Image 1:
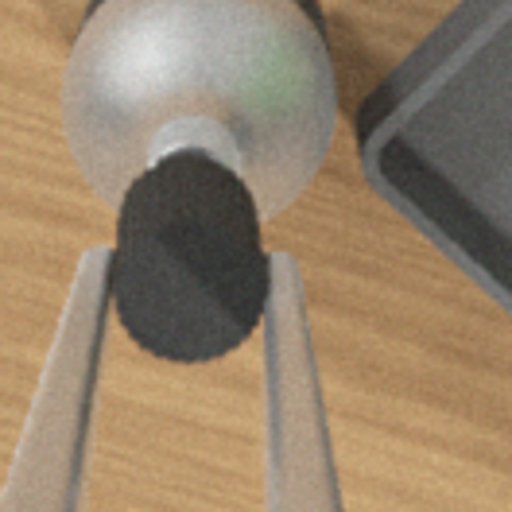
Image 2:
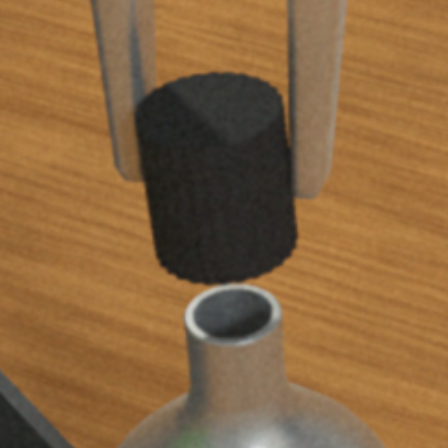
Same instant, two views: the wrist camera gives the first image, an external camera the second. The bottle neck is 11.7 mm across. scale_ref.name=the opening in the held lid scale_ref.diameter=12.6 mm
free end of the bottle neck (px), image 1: (190, 188)
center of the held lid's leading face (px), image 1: (187, 221)
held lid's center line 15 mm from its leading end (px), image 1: (190, 278)
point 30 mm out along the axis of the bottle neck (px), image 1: (181, 295)
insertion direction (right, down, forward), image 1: [-0.01, -0.17, 0.98]
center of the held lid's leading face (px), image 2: (227, 243)
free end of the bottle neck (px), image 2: (232, 313)
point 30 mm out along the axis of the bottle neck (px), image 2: (216, 102)
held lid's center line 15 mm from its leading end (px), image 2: (212, 134)
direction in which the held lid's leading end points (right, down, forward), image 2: [0.01, 0.84, 0.55]
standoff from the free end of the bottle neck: 11 mm
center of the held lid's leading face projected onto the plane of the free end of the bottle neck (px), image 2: (232, 313)
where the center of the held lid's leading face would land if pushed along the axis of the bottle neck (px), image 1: (190, 187)
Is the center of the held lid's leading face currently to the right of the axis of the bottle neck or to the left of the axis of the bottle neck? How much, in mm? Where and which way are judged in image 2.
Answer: 0 mm
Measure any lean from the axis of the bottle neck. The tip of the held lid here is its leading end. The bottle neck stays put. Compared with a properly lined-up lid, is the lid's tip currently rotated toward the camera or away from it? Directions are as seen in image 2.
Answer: The tip is rotated 2° toward the camera.
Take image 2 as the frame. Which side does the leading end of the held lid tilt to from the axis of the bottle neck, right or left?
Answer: right
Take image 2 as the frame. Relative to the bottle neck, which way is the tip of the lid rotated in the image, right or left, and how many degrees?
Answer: Right, 3 degrees
